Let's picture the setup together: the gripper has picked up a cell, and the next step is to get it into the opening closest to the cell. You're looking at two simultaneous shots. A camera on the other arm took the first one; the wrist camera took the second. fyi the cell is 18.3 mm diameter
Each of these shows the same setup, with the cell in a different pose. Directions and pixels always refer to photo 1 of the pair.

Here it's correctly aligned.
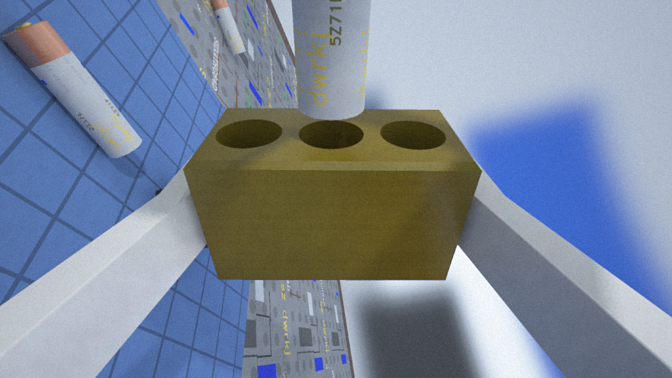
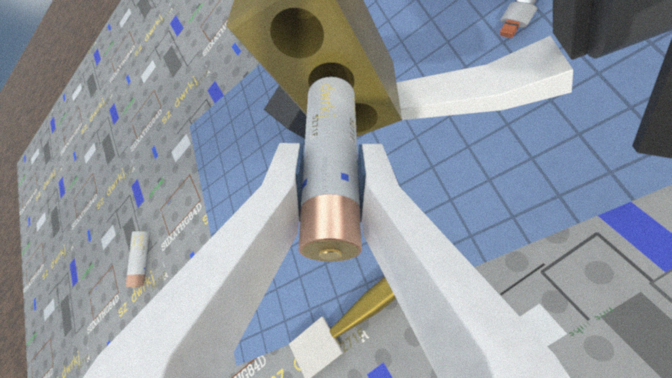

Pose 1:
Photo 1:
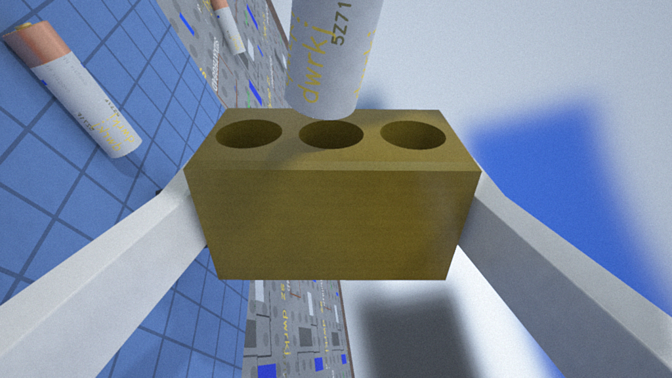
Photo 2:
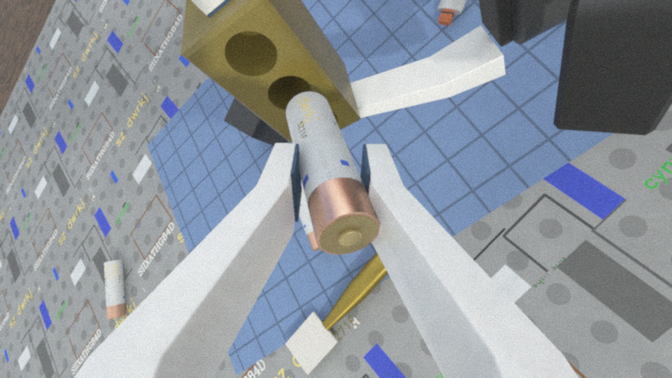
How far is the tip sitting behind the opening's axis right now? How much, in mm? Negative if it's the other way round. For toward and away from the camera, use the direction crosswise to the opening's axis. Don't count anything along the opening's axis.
-5.4
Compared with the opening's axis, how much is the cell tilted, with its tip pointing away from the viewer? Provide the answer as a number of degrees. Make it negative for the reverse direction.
+10.4
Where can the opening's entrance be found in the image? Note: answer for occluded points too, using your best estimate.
(331,133)
